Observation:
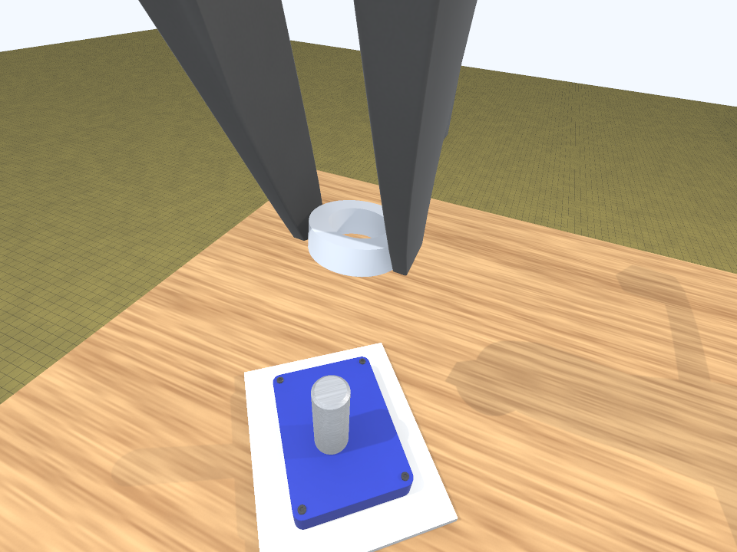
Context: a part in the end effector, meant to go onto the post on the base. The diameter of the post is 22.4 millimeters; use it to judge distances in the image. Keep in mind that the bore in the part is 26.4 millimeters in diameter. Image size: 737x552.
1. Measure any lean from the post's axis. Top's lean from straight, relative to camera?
3° away from the camera.
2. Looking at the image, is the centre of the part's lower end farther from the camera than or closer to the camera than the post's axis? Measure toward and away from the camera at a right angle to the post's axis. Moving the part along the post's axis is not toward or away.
Farther
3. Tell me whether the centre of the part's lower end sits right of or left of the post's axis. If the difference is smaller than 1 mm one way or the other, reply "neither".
Right
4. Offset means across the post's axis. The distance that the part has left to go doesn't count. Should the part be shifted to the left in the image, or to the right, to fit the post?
It should be shifted to the left.
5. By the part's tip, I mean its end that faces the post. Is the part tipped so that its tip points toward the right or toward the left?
Its tip points toward the left.
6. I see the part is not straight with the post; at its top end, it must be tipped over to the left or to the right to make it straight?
It must be tipped to the left.
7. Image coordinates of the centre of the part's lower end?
[355, 248]
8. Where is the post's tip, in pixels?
[330, 389]
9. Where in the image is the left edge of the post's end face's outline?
[314, 389]
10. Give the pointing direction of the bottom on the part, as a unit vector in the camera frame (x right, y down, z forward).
[-0.12, 0.79, 0.60]
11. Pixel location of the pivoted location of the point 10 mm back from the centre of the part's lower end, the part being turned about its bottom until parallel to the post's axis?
[356, 230]
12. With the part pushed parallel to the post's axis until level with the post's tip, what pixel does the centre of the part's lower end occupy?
[350, 364]
